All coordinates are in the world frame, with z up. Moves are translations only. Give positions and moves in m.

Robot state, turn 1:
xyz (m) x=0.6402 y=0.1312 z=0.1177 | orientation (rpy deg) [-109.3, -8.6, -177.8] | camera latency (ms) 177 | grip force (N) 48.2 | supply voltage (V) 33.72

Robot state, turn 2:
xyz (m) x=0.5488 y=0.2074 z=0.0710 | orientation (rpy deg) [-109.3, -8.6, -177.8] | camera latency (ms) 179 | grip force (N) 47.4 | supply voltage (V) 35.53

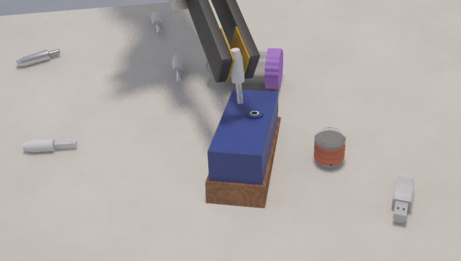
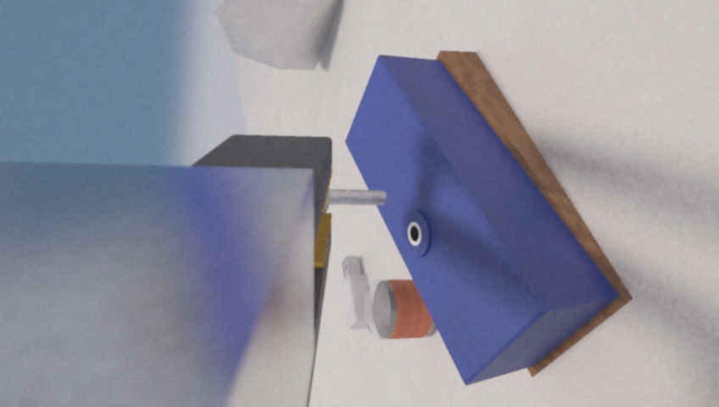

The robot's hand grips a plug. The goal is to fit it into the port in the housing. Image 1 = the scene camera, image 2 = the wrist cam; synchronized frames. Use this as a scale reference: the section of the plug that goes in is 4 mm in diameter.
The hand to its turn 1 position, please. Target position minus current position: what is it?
x=0.0914 y=-0.0762 z=0.0467
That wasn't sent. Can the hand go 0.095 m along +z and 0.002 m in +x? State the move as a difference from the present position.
x=0.0020 y=0.0000 z=0.0950
